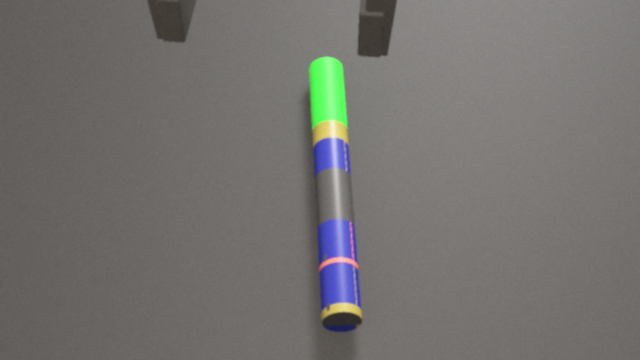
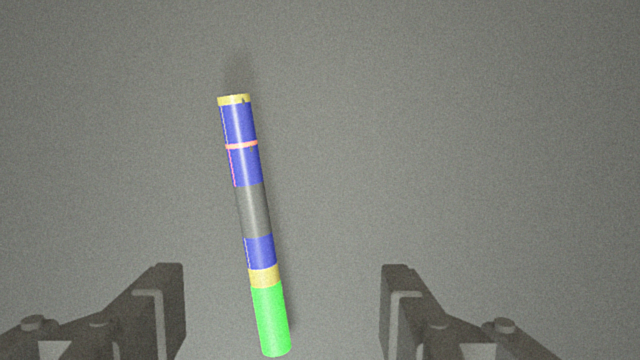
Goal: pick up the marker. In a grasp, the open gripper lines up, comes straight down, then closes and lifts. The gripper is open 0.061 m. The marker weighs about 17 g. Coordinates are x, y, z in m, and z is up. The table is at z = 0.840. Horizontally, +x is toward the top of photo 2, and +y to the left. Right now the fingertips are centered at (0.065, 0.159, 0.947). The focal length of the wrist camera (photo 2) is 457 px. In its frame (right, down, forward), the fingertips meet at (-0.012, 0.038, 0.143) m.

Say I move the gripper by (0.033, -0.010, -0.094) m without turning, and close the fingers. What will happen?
A finger hits the marker on the way in.

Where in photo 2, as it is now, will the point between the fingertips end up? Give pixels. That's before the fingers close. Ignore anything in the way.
(314, 154)

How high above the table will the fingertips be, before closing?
0.013 m

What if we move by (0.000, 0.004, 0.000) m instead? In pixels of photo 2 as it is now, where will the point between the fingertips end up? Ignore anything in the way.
(269, 301)

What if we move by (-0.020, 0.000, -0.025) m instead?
(288, 320)

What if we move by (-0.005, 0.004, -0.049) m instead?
(282, 258)
